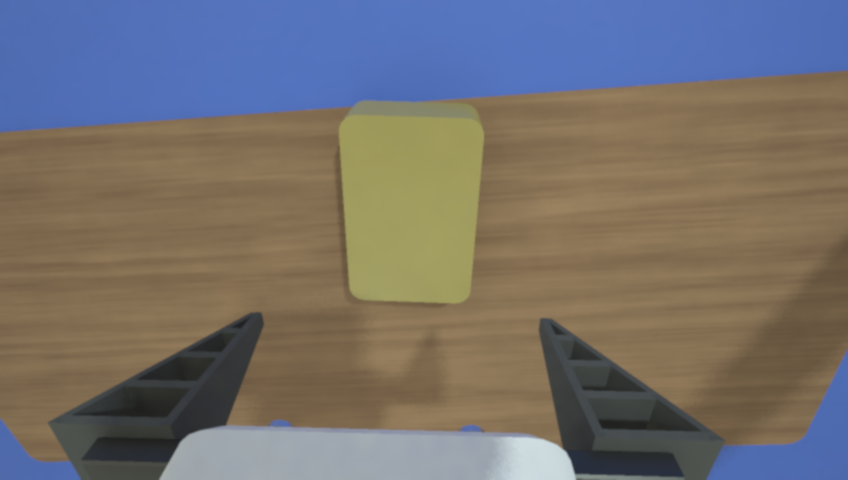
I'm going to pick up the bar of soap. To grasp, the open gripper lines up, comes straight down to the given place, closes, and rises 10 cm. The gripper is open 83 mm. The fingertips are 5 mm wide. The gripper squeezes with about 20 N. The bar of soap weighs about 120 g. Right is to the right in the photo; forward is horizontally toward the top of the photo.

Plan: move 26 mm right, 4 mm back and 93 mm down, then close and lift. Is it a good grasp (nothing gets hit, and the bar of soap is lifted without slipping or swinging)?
No

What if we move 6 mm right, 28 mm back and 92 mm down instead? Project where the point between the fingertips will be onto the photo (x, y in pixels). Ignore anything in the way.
[426, 248]

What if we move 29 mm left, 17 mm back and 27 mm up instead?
[285, 434]

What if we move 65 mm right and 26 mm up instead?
[657, 394]

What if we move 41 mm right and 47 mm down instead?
[514, 245]
